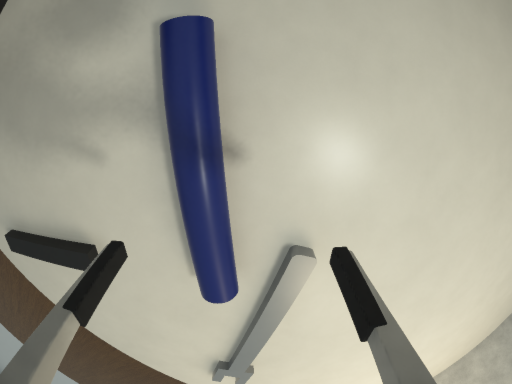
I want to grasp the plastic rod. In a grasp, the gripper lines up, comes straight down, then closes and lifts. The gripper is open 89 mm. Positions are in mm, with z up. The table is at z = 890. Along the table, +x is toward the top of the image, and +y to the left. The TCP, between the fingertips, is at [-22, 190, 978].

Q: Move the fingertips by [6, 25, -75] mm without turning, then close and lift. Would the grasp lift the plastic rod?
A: Yes.

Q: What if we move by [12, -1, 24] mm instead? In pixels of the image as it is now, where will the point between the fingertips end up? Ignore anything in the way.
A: [216, 272]

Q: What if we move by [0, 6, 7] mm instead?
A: [205, 267]
